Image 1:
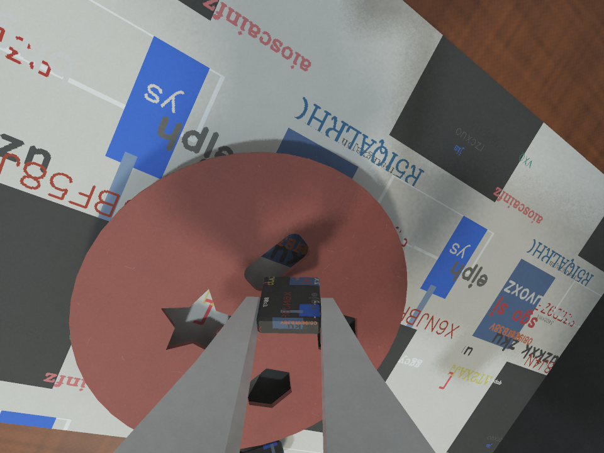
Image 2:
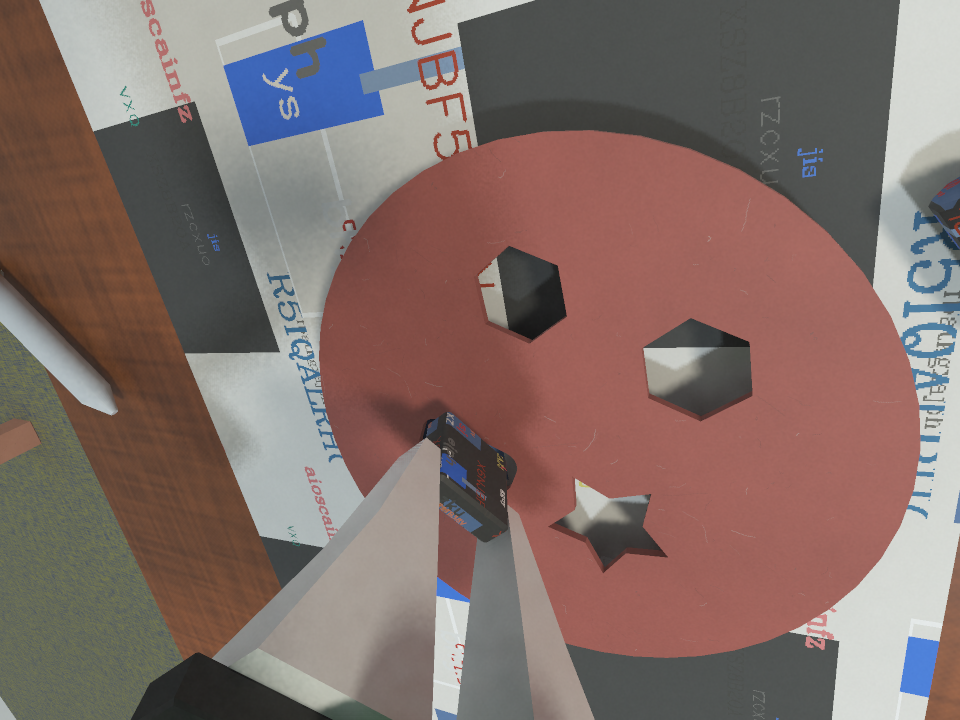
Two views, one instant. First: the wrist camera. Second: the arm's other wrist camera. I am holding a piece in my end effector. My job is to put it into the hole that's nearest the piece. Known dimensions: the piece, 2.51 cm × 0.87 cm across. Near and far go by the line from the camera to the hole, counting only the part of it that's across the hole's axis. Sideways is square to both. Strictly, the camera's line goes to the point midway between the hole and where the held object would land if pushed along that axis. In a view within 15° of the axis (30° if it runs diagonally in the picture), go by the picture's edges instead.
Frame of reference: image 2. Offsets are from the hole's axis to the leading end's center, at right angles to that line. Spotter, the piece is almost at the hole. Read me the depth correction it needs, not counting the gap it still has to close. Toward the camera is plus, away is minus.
-10 mm

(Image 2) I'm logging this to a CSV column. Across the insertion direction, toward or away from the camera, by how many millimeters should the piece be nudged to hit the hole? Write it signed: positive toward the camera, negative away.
-10

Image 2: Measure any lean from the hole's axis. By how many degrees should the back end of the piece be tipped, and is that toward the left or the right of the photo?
21°, toward the left.

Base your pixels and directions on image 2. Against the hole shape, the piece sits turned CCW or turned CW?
CW

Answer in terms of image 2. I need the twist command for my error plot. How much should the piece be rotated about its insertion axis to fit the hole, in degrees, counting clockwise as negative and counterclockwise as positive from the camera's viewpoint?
33°
